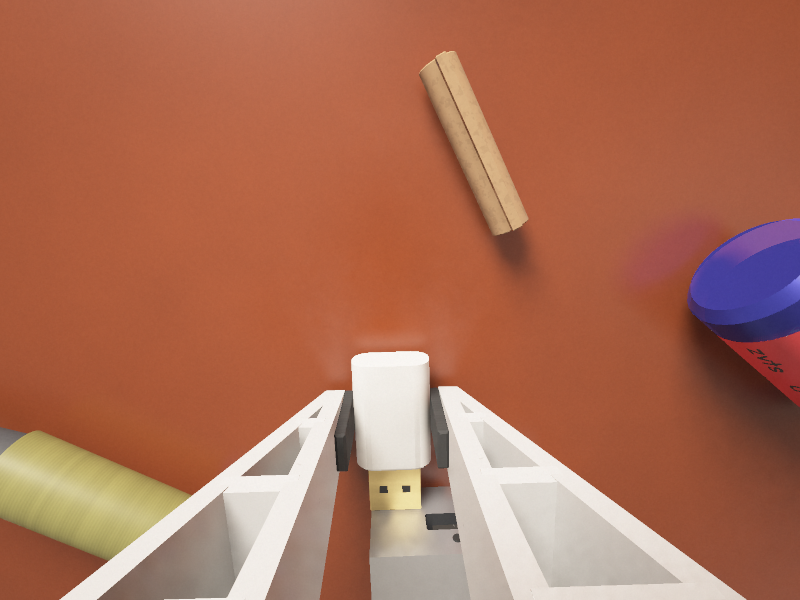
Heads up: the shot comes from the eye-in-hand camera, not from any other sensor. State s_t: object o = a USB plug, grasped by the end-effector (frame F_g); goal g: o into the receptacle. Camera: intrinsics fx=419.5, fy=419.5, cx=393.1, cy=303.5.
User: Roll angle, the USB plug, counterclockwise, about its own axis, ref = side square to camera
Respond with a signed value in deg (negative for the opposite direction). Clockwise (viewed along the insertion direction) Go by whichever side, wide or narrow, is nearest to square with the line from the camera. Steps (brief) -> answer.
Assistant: Across its tip, its midline runs from (370, 504) to (420, 503)
Square to the camera, that would run from (370, 504) to (420, 502)
So it's rolled about 1° clockwise
Answer: -1
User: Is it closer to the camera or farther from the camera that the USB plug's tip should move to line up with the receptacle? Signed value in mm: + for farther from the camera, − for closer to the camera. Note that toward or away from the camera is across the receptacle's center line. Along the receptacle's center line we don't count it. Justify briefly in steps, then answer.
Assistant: Tip at (395, 503), receptacle at (453, 520)
Gap along the axis ≈ 0.2 mm
Pushed straight in, it lands at (395, 504)
Its miss has a component of 15.8 px farther from the camera
Scale that way ≈ 3.05 px/mm
Offset = 15.8 / 3.05 = 5.2 mm
Answer: -5.2
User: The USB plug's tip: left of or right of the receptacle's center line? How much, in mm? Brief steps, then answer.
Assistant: Tip at (395, 503), receptacle at (453, 520)
Gap along the axis ≈ 0.2 mm
Pushed straight in, it lands at (395, 504)
Its miss has a component of 57.4 px left
Scale that way ≈ 4.31 px/mm
Offset = 57.4 / 4.31 = 13.3 mm
Answer: Left, 13.3 mm
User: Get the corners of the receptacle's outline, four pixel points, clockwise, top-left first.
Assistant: (424, 514), (478, 511), (483, 527), (426, 530)
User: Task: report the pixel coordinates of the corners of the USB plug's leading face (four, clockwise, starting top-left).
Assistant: (371, 498), (420, 496), (421, 509), (370, 511)
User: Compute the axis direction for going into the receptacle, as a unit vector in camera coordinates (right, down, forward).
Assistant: [0.03, 0.97, 0.22]
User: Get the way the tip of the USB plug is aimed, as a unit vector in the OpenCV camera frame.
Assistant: [0.03, 0.97, 0.22]
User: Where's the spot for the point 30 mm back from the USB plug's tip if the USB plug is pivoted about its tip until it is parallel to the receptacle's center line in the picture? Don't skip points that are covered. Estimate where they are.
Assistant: (391, 387)
